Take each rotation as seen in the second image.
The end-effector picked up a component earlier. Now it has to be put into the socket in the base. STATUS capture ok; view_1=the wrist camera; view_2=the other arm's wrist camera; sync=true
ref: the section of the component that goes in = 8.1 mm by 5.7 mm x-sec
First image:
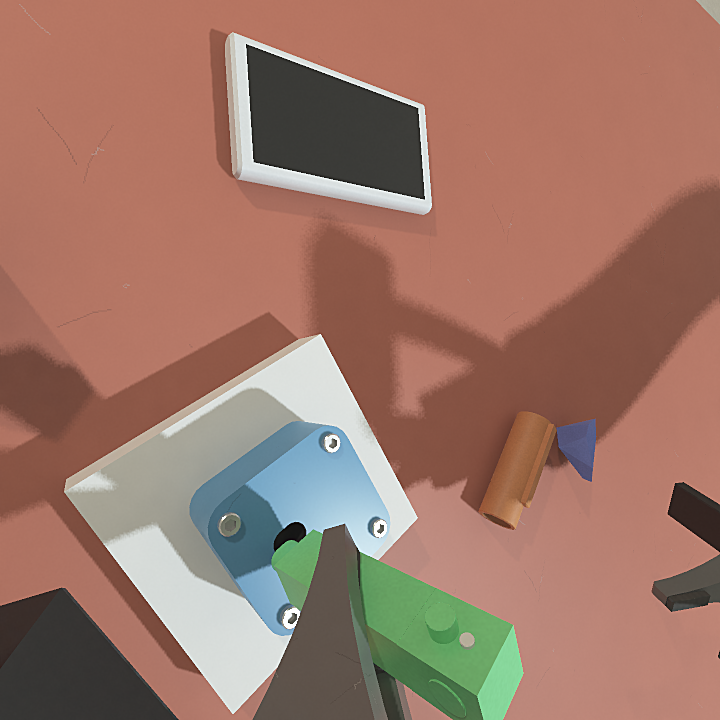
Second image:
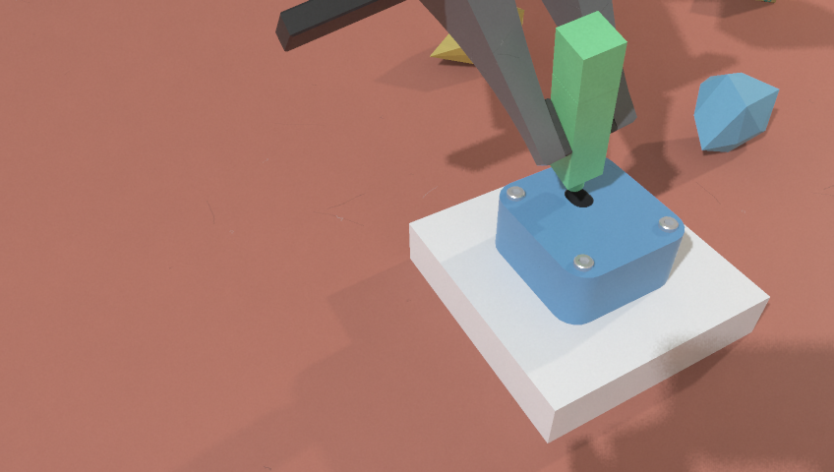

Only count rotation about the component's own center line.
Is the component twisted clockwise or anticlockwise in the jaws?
clockwise
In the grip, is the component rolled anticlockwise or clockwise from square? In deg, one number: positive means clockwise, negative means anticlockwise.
5.3
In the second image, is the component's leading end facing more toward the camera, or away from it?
away
